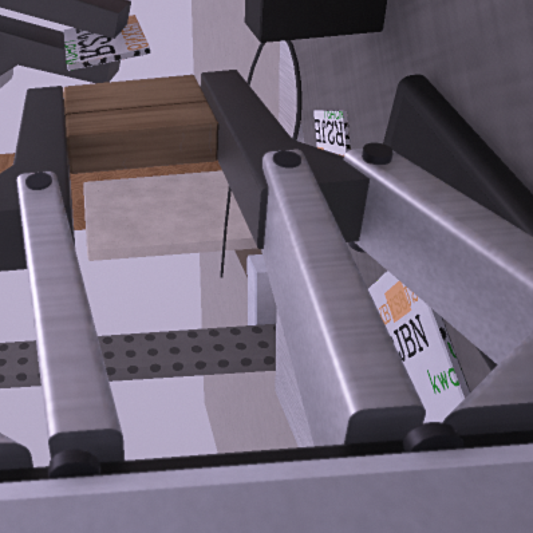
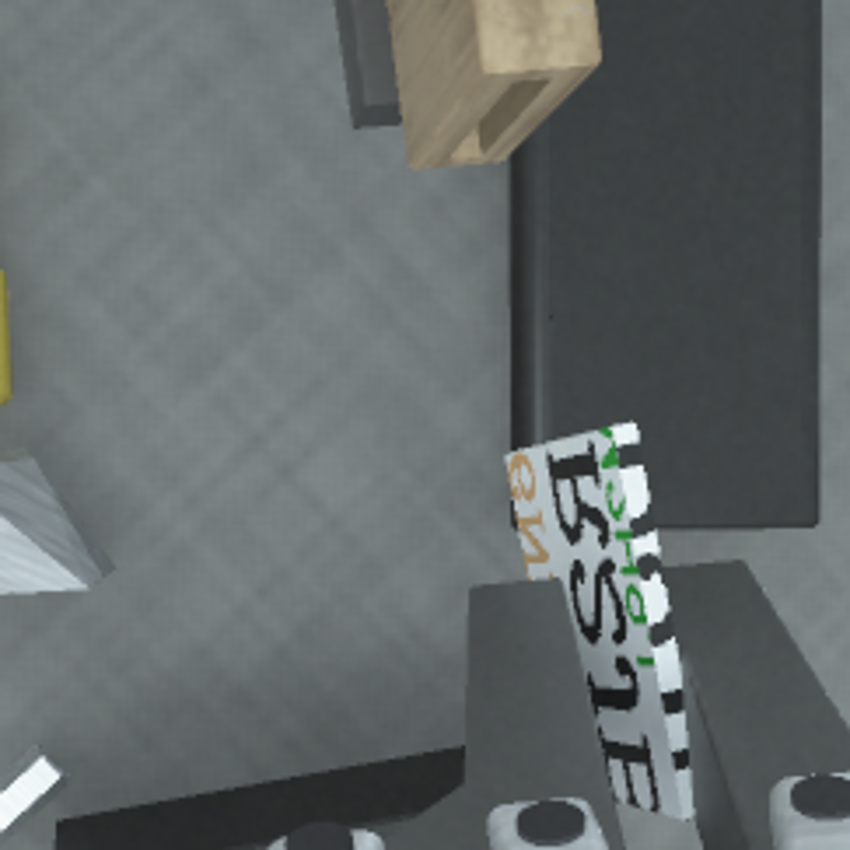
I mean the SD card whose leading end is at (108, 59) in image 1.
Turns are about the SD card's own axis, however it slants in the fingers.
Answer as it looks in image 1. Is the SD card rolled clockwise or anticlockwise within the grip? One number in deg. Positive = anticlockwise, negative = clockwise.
18.7
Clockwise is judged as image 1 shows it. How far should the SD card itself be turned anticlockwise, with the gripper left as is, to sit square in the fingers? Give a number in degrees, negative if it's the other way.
-18.7
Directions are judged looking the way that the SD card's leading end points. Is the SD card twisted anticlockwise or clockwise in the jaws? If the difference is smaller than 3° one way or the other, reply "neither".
Clockwise
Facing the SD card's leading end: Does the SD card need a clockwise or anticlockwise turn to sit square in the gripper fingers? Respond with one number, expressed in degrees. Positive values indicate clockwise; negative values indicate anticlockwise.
18.7
